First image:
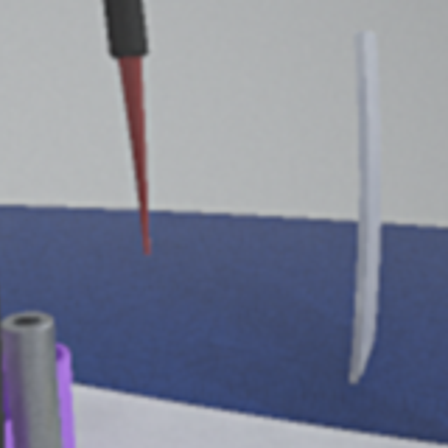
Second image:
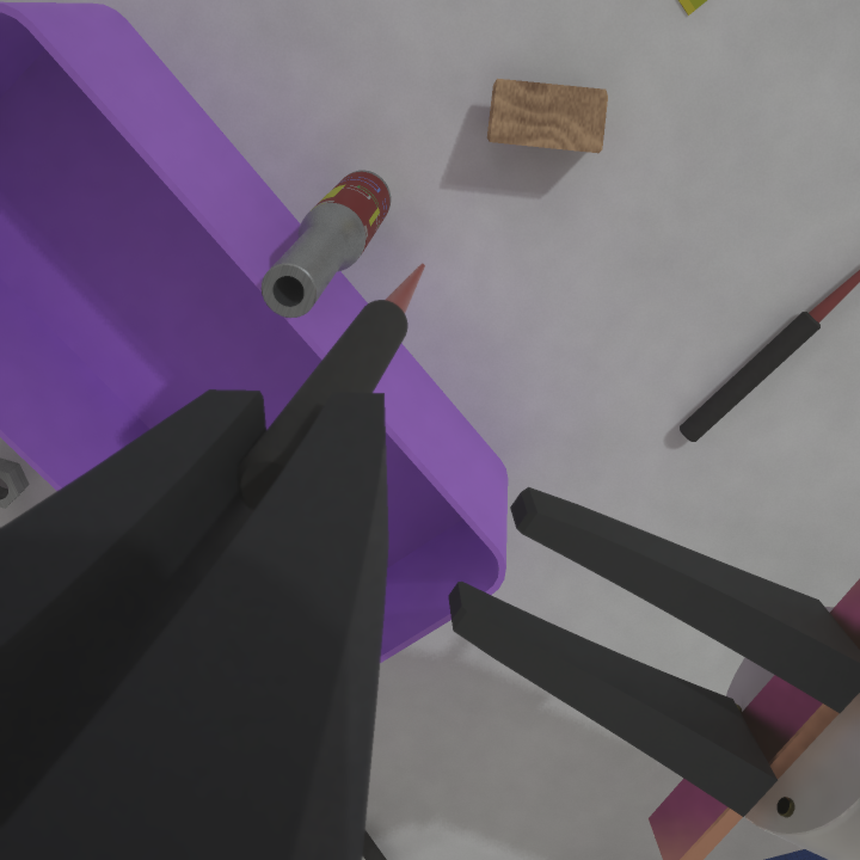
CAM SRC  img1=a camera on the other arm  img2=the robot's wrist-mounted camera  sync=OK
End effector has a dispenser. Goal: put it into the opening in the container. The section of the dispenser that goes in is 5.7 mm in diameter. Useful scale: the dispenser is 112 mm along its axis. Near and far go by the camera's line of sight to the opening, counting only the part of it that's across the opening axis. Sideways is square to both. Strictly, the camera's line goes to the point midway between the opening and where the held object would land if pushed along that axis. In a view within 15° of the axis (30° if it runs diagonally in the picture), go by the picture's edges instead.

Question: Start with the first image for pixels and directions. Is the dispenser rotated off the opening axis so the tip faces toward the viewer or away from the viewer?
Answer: toward

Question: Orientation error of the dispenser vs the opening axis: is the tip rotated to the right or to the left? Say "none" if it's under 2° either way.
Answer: none

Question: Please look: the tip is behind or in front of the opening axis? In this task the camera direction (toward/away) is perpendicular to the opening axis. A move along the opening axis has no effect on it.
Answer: in front

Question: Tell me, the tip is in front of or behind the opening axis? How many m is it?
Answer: 0.0243 m in front
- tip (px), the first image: (146, 254)
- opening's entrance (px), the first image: (26, 321)
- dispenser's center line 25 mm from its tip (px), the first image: (138, 146)
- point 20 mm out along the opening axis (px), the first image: (20, 250)
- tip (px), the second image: (422, 266)
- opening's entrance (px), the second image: (288, 291)
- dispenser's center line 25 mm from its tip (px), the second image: (403, 294)
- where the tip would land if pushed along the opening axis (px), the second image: (431, 242)
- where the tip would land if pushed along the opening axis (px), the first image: (150, 346)

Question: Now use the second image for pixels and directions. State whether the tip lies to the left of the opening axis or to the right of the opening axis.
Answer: right

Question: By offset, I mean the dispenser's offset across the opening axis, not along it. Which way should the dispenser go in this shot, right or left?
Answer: It should go left.

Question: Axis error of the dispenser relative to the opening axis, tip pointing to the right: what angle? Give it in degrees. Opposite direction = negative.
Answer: 4

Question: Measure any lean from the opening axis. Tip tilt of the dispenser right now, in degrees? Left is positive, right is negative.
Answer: -4°
